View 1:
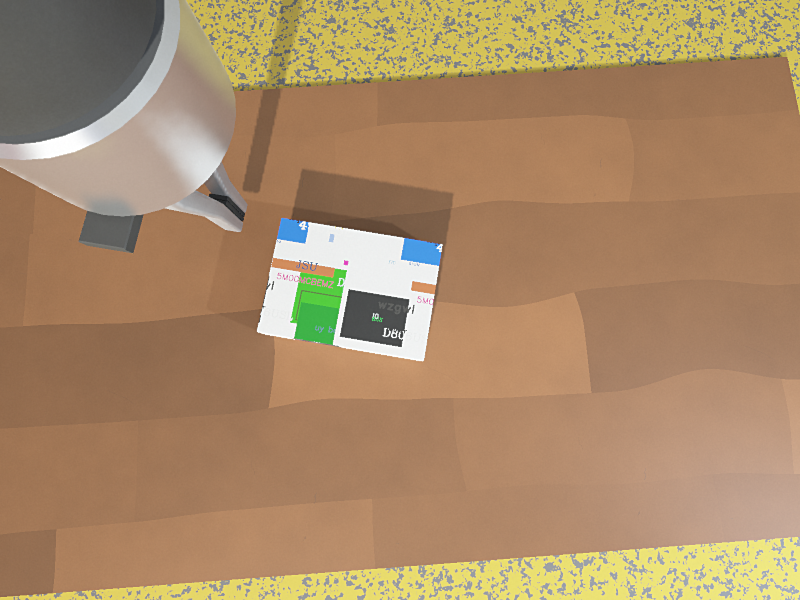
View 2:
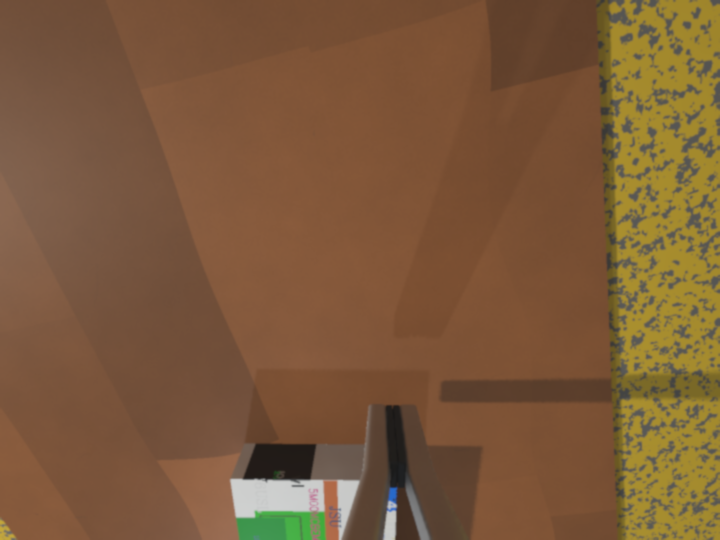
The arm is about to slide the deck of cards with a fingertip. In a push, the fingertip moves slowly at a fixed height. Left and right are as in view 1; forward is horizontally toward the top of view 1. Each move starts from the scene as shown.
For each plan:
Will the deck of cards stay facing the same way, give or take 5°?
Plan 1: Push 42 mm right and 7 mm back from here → No
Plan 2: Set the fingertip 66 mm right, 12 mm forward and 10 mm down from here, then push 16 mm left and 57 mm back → No
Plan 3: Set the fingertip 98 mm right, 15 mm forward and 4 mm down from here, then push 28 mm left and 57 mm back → Yes
